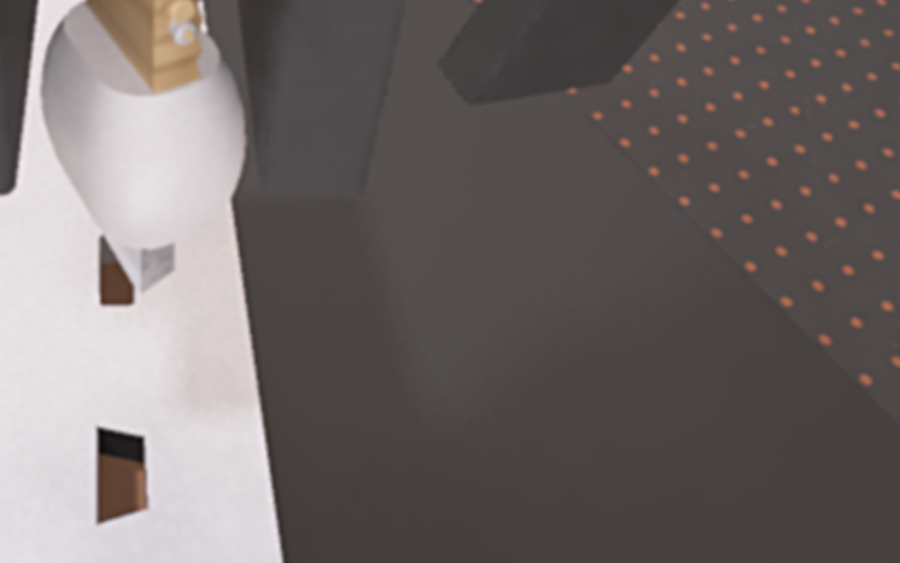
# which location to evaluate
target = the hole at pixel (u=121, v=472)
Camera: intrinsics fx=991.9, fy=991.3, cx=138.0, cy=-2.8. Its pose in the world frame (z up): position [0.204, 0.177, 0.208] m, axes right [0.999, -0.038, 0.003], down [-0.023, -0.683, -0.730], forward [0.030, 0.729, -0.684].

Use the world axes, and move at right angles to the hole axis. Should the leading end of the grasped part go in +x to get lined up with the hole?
no
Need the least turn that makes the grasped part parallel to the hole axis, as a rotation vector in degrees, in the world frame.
[2, 0, 0]
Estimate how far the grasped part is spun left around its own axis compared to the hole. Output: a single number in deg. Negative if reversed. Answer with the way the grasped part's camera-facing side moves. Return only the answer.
-24.1
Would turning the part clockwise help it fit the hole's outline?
Yes.
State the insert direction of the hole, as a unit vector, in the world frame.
[0.00, -0.09, -1.00]
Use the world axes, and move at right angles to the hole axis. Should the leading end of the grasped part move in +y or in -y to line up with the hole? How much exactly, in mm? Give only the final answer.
-y, 10 mm
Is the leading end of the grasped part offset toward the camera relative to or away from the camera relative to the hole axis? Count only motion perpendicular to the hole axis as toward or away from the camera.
away
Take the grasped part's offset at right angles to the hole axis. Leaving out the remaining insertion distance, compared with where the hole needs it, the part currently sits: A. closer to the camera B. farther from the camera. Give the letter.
B
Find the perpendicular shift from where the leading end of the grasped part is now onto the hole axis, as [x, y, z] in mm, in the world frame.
[-2.0, -9.6, 0.9]
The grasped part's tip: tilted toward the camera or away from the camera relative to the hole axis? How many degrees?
toward, 2.4°
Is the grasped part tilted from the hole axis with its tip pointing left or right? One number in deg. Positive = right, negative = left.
0.0
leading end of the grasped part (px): (139, 255)
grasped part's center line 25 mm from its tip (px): (139, 29)
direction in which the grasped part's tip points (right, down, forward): [0.00, 0.81, 0.58]
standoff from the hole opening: 19 mm
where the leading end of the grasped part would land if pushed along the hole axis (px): (139, 375)
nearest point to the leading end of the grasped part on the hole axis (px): (118, 355)
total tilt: 2.4°
